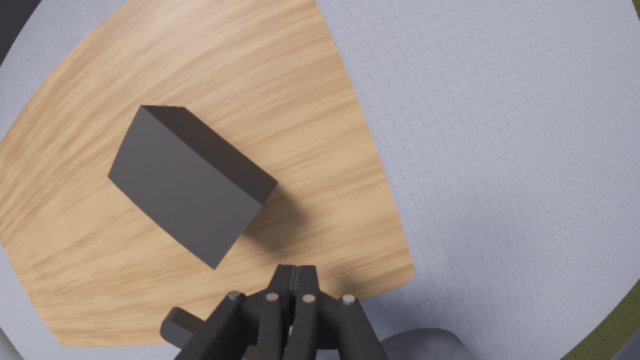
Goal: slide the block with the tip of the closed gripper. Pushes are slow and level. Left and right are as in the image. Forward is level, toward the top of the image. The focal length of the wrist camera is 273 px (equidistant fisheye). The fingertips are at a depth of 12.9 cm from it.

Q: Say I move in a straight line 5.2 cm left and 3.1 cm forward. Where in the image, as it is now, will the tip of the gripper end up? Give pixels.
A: (189, 223)

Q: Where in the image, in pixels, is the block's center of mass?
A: (194, 179)

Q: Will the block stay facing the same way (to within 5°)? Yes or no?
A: No

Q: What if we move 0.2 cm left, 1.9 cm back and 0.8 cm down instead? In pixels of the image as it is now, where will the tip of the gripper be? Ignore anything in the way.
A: (295, 304)

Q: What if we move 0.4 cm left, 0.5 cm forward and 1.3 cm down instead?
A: (291, 263)

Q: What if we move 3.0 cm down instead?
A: (300, 256)

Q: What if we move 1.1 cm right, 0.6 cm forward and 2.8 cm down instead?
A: (319, 248)

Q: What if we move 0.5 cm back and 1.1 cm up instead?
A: (296, 306)

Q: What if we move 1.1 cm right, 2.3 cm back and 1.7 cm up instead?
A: (320, 339)

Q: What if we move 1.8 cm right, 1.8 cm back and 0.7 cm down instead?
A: (332, 302)
